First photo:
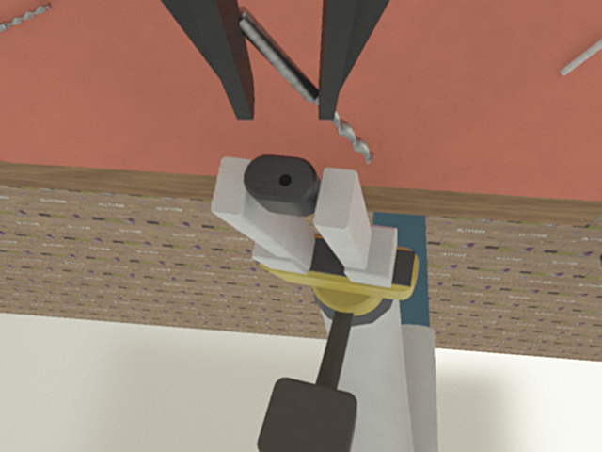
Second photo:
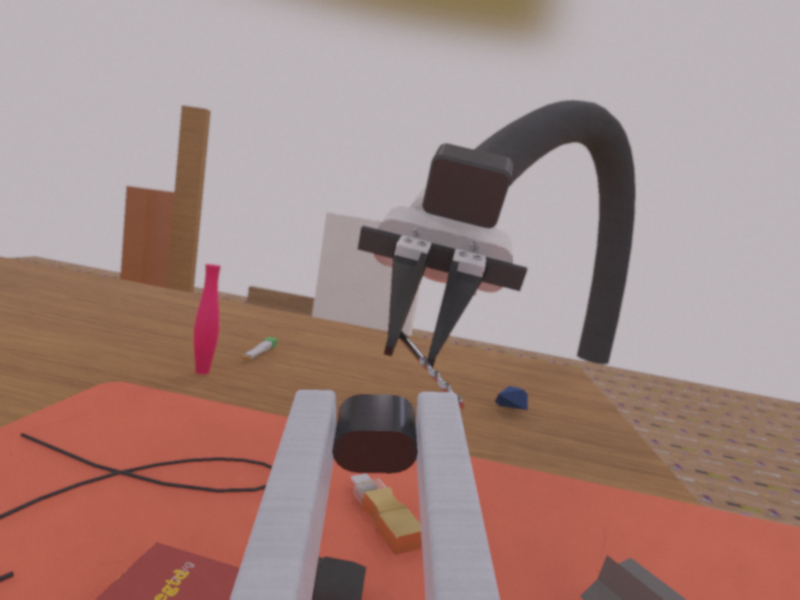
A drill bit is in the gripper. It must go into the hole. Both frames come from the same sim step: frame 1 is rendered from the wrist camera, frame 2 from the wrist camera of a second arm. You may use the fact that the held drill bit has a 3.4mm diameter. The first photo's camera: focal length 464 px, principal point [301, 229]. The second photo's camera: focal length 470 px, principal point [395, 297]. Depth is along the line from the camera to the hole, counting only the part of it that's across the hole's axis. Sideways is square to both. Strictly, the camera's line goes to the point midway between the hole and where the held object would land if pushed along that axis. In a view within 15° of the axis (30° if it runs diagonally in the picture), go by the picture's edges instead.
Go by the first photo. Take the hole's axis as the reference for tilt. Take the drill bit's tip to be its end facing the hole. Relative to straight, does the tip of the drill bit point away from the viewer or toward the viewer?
toward
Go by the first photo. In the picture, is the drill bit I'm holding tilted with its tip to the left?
No
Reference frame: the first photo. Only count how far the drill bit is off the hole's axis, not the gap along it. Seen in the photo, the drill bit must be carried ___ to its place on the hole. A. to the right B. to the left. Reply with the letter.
B
